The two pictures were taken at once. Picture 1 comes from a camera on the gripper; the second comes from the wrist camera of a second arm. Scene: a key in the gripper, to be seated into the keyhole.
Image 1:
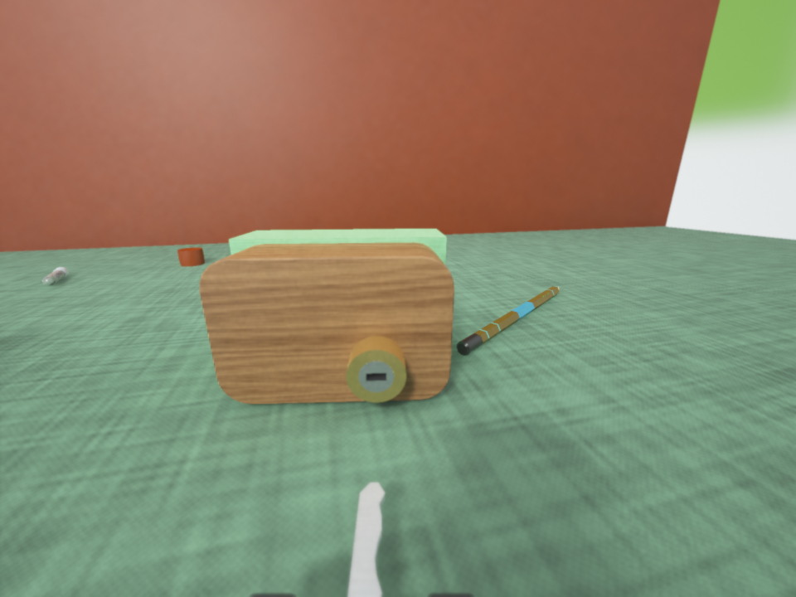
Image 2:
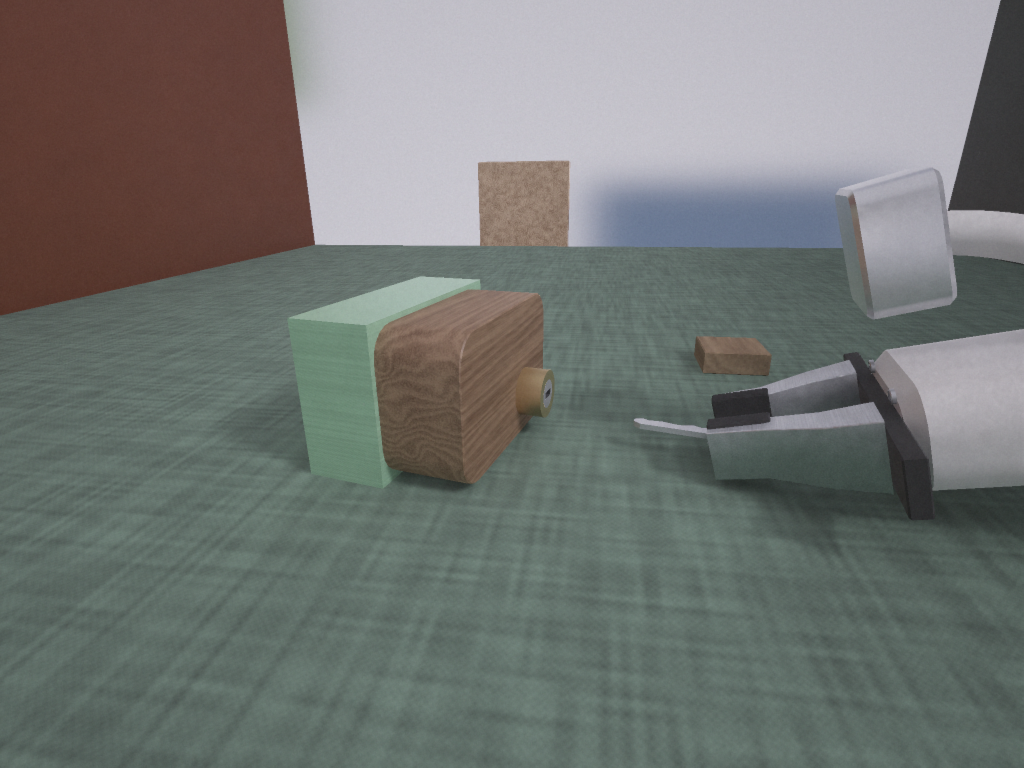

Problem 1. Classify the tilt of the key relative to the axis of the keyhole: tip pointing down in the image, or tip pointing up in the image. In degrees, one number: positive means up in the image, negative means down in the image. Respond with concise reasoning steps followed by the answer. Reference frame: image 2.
Tip at (633, 422)
20 mm back along its center line: (683, 429)
If it were straight, that would be at (683, 428)
The difference has a component of 0.6 px down in the image
At about 2.47 px/mm, that's 0.6 / 2.47 = 0.2 mm
Its tail end leans asin(0.2 / 20) = 1° that way, so its tip points up in the image
Final answer: 1
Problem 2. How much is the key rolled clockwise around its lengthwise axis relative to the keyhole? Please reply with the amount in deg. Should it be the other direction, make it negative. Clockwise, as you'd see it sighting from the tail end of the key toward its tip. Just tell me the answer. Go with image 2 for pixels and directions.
1
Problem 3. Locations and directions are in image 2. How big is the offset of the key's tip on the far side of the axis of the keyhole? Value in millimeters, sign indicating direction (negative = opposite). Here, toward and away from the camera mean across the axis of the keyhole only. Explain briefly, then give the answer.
Image 2: tip at (633, 422), keyhole at (547, 393)
Image 1: tip at (374, 485), keyhole at (376, 376)
Let g be the gap along the axis, d the offset away from image 2's camera, and s the offset downward in image 2
s ≈ 7.3 mm
In image 2 it looks 37.1 mm out along the axis: 0.96 g + 0.27 d = 37.1
In image 1 it looks 1.0 mm across the axis (right is positive): 0.95 d - 0.32 s = 1.0
Solving: g = 37.7 mm, d = 3.5 mm
Final answer: 3.5
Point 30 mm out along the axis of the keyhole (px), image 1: (372, 437)
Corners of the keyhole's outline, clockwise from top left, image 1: (365, 373), (386, 372), (386, 380), (366, 380)
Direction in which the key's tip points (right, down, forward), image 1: [-0.01, -0.31, 0.95]
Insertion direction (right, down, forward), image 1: [-0.03, -0.31, 0.95]
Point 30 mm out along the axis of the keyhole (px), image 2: (616, 402)
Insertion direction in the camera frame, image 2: [-0.94, -0.11, 0.34]
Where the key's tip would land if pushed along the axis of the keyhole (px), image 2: (547, 410)
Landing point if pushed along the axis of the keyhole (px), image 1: (378, 396)
